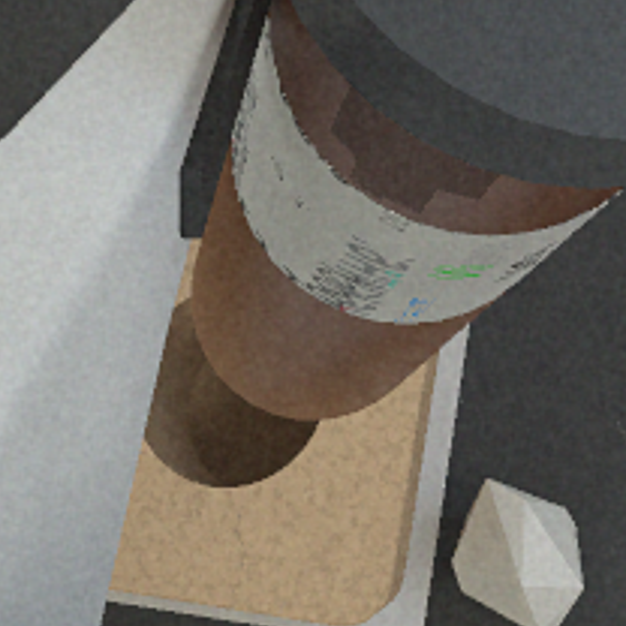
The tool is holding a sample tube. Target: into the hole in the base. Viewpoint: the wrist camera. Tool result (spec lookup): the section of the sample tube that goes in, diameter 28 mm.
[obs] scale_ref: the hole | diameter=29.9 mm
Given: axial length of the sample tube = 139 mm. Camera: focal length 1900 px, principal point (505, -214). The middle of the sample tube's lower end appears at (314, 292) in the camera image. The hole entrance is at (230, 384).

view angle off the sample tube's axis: 11°
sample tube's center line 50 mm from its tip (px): (373, 197)
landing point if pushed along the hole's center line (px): (354, 358)
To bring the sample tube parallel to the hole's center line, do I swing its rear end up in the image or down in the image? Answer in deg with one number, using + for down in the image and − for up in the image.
3
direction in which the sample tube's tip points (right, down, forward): [-0.20, 0.41, 0.89]
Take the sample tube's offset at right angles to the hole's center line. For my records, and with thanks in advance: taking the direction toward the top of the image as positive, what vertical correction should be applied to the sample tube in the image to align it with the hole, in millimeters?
-3.9 mm
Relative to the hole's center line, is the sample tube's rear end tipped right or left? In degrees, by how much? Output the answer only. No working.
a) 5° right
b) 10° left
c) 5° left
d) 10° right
d
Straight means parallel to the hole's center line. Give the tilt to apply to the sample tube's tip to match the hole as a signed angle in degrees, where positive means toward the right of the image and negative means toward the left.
+10°
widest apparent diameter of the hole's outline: 205 px
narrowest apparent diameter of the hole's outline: 191 px
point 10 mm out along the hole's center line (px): (222, 379)
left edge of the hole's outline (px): (133, 384)
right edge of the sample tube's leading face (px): (423, 296)
